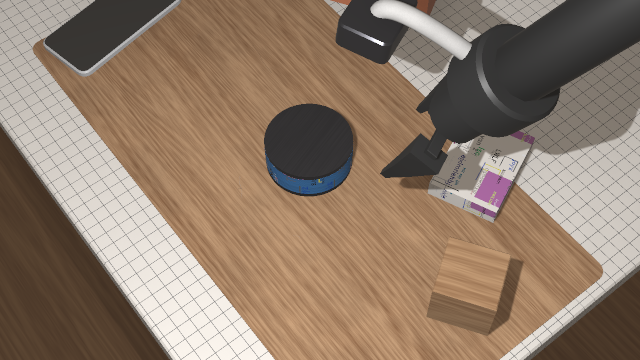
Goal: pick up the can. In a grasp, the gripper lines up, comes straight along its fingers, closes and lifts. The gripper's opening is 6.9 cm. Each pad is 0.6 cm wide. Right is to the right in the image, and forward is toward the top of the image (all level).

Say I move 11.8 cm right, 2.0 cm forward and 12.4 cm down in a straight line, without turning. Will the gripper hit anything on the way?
Yes
